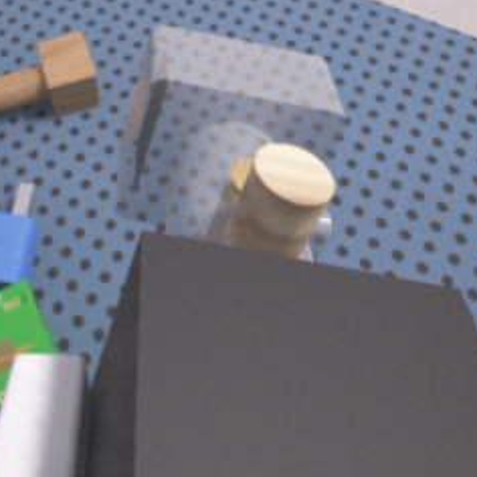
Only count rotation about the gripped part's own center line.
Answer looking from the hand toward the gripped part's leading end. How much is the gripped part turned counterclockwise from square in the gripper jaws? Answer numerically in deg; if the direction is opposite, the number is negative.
-14
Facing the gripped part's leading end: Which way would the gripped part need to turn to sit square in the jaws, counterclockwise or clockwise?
Clockwise
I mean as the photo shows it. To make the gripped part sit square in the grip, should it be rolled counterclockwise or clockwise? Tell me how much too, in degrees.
Counterclockwise, 14°
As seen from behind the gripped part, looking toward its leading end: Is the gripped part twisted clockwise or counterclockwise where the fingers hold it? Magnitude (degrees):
Clockwise, 14°
